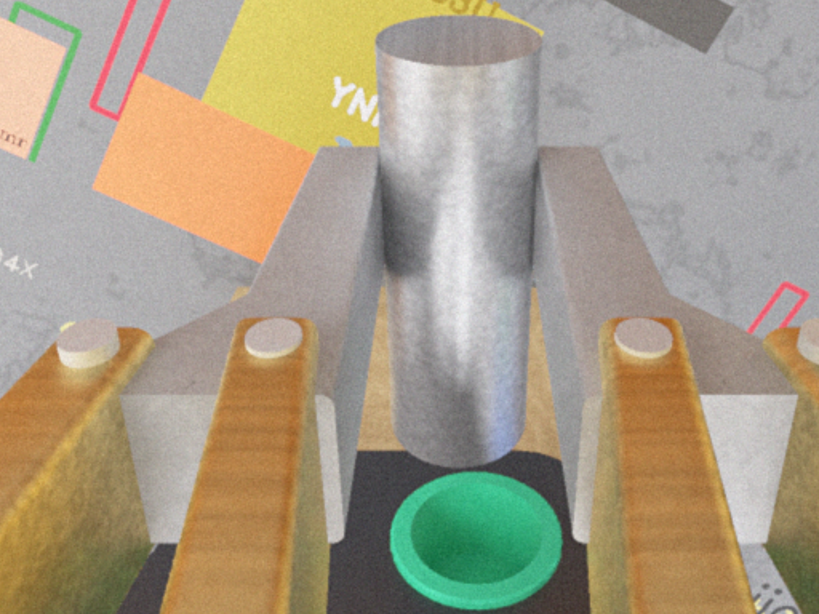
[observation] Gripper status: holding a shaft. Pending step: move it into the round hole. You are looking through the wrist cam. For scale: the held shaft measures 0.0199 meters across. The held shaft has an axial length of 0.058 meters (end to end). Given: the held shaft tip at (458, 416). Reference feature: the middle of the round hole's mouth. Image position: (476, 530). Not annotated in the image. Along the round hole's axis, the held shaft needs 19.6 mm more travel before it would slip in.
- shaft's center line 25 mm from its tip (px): (458, 273)
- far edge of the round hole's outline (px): (475, 483)
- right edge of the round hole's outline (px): (542, 530)
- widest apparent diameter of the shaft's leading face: 134 px
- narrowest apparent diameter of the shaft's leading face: 95 px
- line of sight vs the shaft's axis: 47.4 degrees
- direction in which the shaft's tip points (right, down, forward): [0.00, 0.91, 0.42]
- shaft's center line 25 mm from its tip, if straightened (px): (458, 265)
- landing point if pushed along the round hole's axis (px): (458, 521)
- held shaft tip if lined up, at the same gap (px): (477, 424)
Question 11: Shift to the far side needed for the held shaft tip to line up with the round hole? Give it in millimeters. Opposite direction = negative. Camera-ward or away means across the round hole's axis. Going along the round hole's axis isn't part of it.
-1.8
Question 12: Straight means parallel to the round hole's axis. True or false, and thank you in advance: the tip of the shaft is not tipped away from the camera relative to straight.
False
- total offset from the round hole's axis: 3.3 mm
